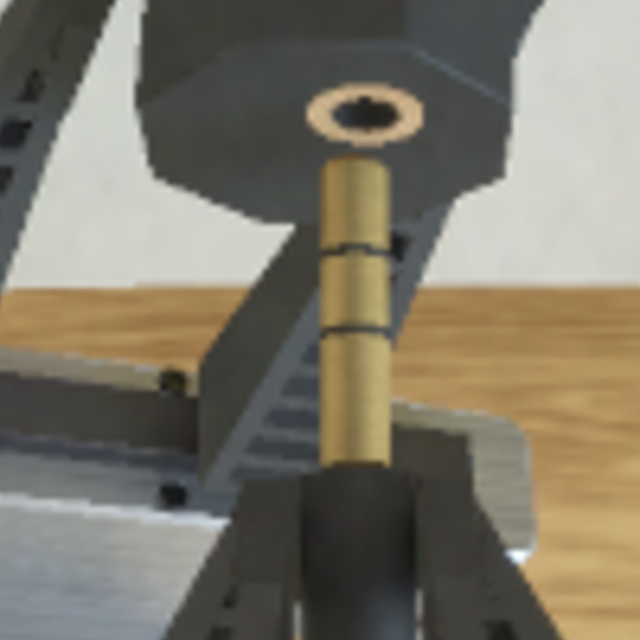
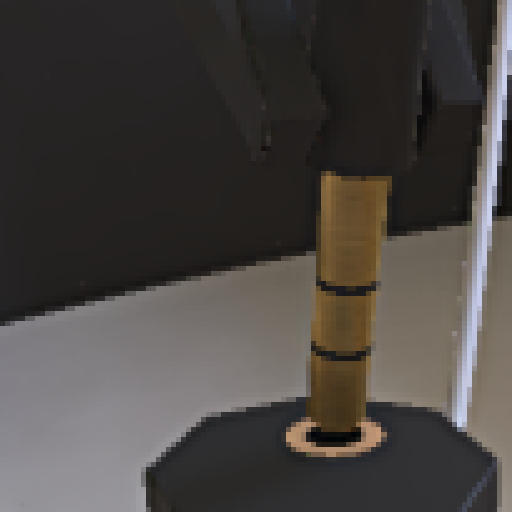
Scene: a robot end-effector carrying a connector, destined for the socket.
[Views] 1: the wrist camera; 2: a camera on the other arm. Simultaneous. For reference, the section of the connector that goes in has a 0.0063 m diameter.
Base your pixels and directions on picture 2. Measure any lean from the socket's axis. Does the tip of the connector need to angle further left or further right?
Further right
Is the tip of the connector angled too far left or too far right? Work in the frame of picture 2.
Too far left
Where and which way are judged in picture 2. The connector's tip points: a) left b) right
a
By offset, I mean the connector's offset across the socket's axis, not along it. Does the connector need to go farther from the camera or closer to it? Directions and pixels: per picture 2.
Farther from the camera, by 4 mm.
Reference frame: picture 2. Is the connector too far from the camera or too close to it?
Too close to the camera, by 4 mm.
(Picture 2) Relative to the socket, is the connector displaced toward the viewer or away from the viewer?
Toward the viewer
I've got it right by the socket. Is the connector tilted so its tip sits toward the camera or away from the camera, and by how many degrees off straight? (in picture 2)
Tip away from the camera, 7°
